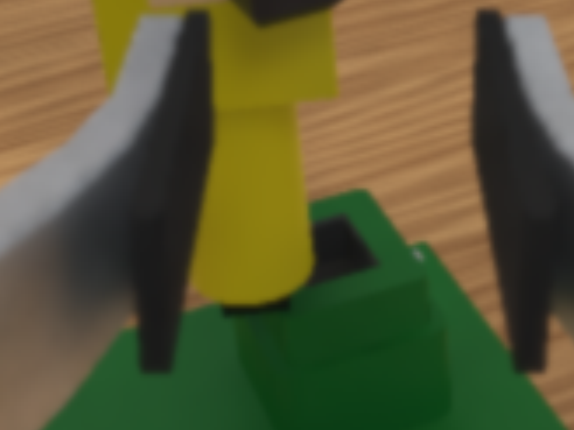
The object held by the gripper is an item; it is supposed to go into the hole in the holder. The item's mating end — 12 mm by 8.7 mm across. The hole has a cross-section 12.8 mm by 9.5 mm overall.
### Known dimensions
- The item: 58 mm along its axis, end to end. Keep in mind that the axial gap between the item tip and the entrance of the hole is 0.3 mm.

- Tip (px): (255, 287)
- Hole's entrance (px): (326, 248)
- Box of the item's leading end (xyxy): [223, 258, 289, 317]
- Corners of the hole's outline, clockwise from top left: (278, 233), (343, 215), (376, 264), (308, 284)
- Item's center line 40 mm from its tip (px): (219, 10)
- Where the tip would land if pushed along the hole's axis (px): (255, 289)

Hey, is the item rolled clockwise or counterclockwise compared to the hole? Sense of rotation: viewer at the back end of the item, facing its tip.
Clockwise

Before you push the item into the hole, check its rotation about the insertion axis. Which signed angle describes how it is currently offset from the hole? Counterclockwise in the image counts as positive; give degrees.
-15°

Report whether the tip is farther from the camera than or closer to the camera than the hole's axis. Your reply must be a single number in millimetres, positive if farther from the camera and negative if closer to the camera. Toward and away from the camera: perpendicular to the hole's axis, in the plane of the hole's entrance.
-6.7

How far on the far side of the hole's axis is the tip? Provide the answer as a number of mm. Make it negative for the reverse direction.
-6.7
